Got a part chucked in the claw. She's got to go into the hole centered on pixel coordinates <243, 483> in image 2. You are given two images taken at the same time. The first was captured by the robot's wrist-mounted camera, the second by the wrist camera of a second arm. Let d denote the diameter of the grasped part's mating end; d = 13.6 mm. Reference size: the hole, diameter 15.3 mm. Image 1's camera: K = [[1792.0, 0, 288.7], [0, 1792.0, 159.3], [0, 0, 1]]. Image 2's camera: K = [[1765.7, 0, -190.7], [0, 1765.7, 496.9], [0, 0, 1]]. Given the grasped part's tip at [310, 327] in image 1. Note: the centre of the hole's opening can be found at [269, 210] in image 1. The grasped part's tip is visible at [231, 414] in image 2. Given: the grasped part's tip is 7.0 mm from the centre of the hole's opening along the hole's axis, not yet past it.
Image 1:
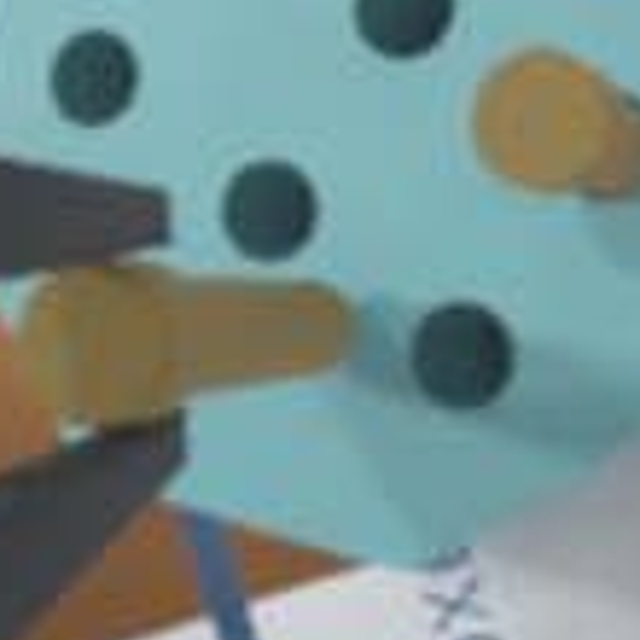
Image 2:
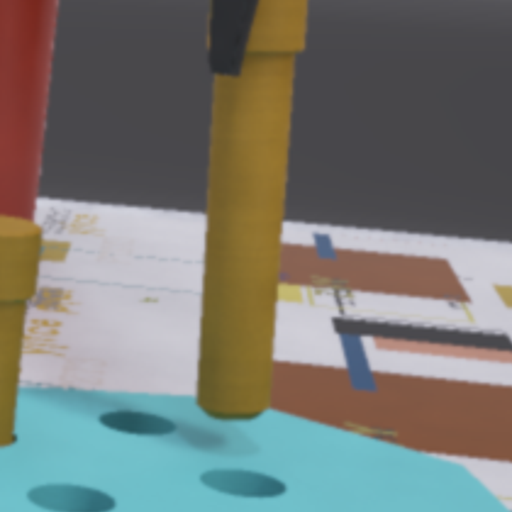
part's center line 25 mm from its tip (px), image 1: [257, 331]
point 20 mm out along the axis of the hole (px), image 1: [214, 204]
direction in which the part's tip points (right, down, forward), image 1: [0.28, 0.07, 0.96]
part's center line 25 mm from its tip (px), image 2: [240, 282]
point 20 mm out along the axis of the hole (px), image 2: [259, 375]
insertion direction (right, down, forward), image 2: [-0.06, 0.94, 0.35]
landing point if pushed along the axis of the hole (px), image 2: [226, 449]
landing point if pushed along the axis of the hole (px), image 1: [327, 326]

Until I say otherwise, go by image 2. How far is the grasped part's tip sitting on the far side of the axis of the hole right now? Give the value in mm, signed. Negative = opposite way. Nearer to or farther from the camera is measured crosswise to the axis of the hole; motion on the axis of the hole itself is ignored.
18.6

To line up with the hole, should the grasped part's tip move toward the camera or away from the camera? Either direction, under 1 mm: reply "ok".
toward

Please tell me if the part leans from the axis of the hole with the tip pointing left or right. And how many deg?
right, 4.4 degrees

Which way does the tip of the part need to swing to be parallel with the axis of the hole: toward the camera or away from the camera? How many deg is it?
away, 1.4 degrees

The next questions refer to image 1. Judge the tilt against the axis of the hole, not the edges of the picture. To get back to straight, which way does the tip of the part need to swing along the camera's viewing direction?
Toward the camera

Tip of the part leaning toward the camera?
No
